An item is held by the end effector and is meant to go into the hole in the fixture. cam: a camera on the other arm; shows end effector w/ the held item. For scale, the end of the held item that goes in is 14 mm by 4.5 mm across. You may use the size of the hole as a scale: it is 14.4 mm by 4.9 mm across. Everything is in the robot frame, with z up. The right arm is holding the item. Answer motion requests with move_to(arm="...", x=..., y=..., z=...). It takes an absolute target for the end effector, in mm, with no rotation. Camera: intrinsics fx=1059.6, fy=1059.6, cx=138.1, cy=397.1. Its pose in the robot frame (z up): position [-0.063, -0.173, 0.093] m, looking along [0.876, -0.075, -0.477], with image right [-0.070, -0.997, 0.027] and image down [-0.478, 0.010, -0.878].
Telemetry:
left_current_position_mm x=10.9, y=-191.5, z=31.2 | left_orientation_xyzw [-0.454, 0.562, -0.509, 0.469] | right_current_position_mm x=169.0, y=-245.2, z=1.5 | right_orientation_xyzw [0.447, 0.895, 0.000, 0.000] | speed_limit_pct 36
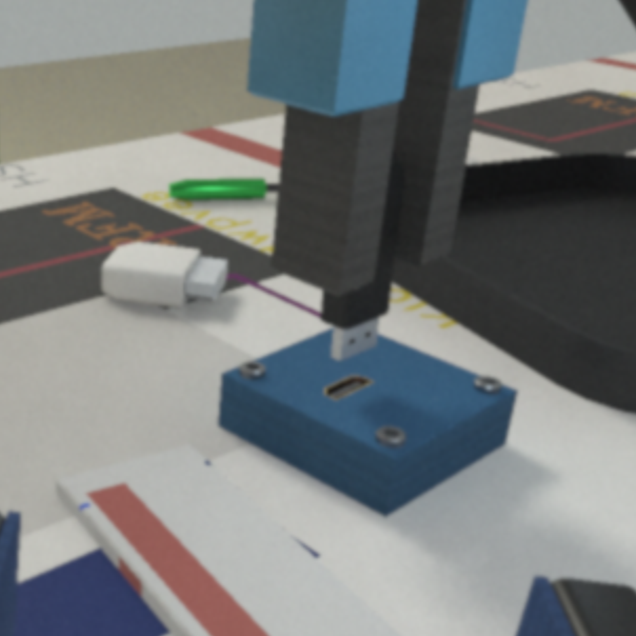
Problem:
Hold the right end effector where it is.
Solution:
move_to(arm="right", x=169.0, y=-245.2, z=1.5)

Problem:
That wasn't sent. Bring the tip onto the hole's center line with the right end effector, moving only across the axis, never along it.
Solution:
move_to(arm="right", x=168.9, y=-245.1, z=1.5)

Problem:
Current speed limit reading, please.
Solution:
36%
